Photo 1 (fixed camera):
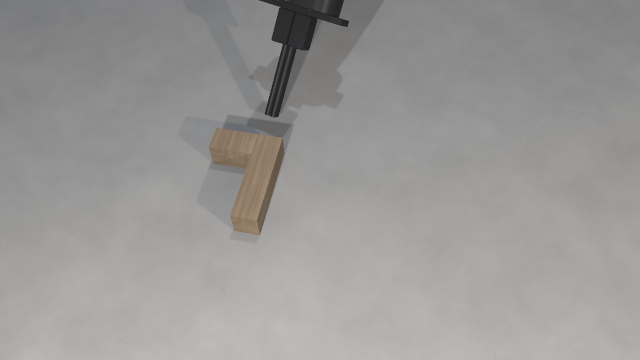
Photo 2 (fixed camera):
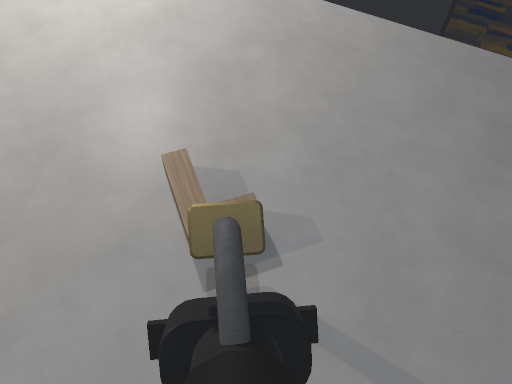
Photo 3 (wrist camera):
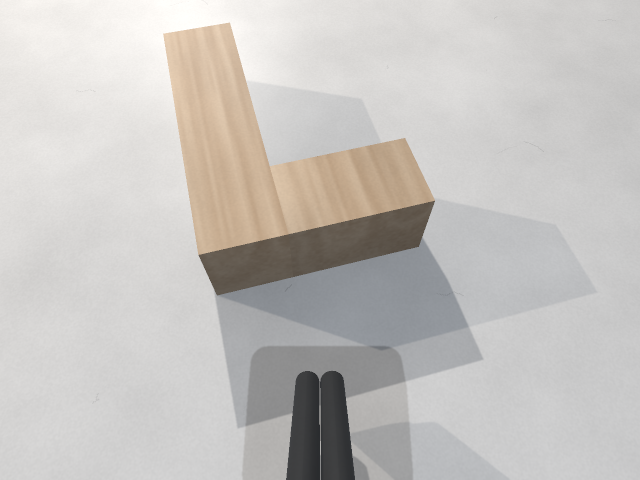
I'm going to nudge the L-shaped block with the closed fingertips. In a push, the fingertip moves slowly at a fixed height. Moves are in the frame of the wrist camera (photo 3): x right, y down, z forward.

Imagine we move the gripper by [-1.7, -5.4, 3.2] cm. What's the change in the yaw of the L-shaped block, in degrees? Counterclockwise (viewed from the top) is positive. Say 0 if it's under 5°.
0

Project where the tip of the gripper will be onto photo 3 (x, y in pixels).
[268, 193]

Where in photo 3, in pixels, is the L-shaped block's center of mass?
[260, 165]

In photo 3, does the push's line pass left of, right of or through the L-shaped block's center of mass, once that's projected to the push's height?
Through it

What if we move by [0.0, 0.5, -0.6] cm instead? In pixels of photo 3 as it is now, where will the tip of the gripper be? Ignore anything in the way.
[319, 423]

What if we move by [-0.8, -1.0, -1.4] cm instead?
[282, 367]
